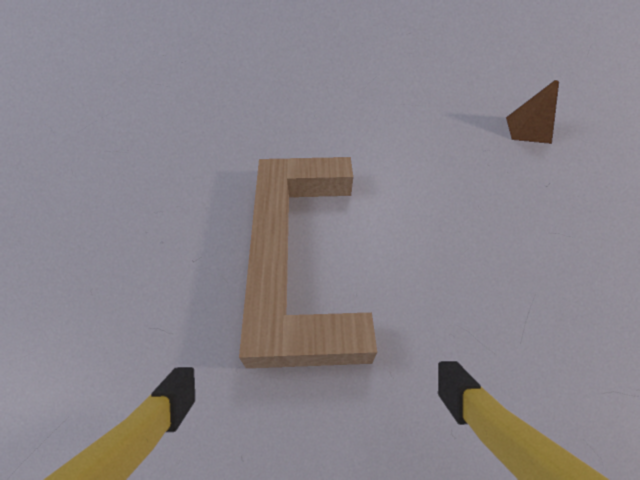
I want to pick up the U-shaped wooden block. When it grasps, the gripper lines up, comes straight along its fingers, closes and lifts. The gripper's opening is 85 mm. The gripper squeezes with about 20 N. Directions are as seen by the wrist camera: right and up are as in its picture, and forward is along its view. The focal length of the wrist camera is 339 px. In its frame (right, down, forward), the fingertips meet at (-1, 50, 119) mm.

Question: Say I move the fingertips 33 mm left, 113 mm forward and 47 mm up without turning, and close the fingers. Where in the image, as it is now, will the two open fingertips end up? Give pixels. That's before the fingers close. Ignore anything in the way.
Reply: (208, 245) and (332, 243)

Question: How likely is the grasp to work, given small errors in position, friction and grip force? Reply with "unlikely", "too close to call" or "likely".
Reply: too close to call
